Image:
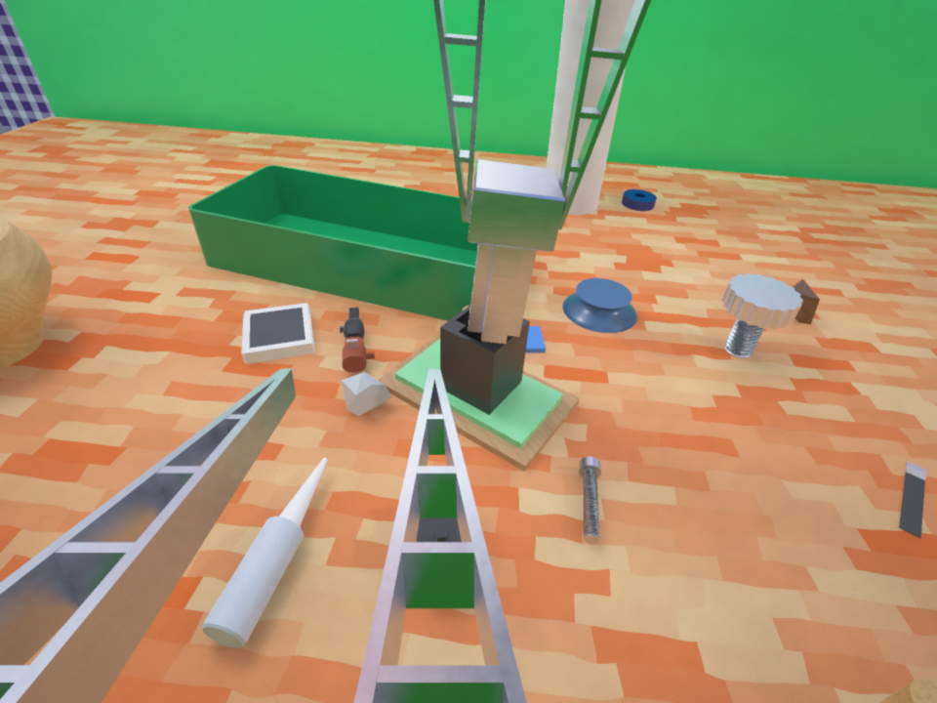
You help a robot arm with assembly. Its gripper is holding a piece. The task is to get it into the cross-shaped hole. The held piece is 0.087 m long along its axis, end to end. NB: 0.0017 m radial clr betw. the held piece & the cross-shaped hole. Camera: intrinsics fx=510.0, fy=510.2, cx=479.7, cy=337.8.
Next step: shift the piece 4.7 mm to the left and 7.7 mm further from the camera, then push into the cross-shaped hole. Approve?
No. Swing the piece's tail end 4° to the left, pivoting on its tip. Twist it 34° clockwise, as seen from its tail end. Then make that move, and push it straight in.
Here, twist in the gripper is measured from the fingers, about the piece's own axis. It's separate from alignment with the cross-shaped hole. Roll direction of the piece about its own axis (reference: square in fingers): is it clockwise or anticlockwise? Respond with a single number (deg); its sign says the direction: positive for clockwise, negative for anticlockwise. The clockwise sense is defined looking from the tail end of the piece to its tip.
0
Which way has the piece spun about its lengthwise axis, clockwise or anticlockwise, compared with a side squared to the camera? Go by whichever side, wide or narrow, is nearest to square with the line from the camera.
anticlockwise
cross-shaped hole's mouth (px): [485, 324]
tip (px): [493, 327]
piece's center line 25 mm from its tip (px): [499, 289]
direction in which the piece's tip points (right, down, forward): [-0.12, 0.80, 0.59]
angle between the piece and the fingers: 2°
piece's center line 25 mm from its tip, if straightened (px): [496, 290]
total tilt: 4°
